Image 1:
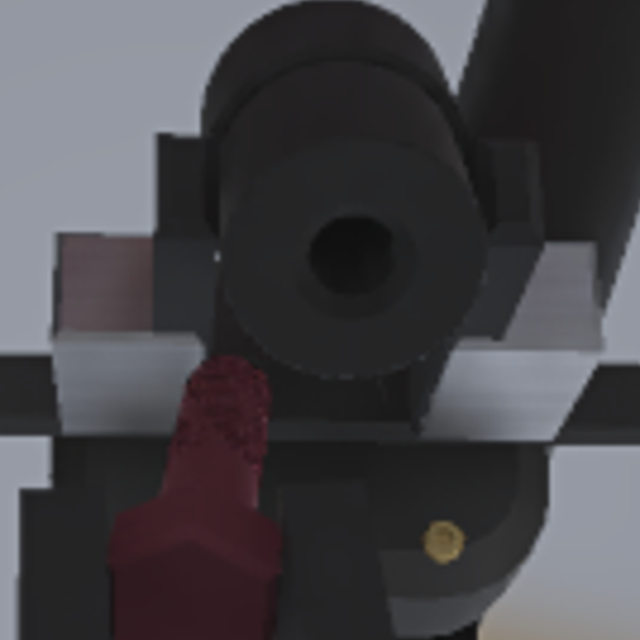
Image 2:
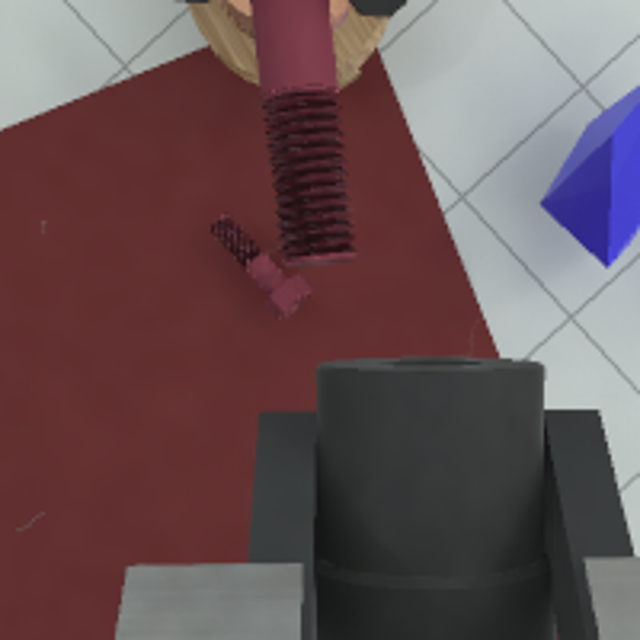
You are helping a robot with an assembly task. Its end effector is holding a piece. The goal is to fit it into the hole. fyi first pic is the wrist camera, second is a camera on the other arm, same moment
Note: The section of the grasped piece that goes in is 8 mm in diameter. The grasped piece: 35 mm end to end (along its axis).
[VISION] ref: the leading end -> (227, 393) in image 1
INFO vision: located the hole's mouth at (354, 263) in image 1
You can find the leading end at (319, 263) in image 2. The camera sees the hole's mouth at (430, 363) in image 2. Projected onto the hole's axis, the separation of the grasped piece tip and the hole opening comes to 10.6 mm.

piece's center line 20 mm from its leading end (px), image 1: (207, 506)
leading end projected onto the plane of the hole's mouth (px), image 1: (225, 339)
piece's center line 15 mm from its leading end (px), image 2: (302, 112)
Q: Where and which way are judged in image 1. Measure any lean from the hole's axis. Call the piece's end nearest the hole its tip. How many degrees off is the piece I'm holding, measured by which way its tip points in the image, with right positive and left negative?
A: 6°
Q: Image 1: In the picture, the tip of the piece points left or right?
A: right
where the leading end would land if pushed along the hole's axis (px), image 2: (320, 368)
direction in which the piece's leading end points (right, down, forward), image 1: [0.10, -0.50, 0.86]
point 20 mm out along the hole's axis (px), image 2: (429, 176)
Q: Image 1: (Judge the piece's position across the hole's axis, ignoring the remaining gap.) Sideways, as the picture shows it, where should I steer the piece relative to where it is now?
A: Further right
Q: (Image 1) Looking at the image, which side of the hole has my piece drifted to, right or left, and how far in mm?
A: Left, 13 mm
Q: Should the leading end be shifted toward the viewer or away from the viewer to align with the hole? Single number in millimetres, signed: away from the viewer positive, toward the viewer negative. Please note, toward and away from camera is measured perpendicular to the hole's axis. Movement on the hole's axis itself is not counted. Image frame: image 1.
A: -6
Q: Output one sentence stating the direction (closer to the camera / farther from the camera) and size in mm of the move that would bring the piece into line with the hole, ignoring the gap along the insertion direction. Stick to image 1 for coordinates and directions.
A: Move it 6 mm closer to the camera.
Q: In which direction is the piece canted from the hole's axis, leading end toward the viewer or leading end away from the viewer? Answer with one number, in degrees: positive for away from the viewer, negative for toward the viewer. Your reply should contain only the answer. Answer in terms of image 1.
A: 3
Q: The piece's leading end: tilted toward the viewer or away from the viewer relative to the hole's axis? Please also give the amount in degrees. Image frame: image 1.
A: 3° away
